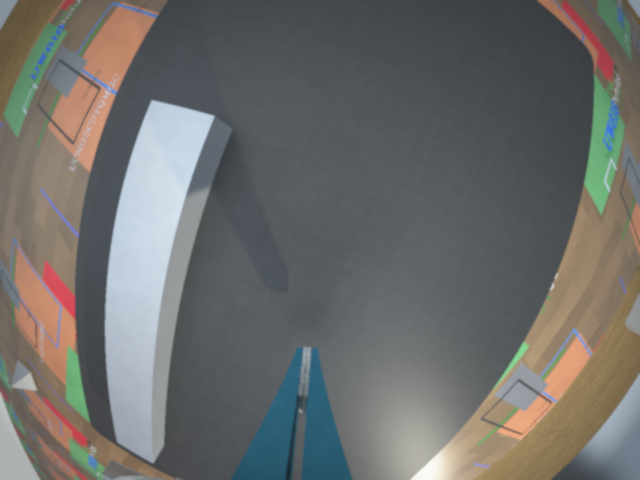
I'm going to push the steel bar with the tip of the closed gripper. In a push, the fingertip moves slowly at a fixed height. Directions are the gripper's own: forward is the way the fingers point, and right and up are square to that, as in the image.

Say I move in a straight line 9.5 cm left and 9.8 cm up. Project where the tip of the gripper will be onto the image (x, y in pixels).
(111, 125)

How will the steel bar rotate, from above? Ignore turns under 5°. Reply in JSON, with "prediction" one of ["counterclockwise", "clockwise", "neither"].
{"prediction": "counterclockwise"}
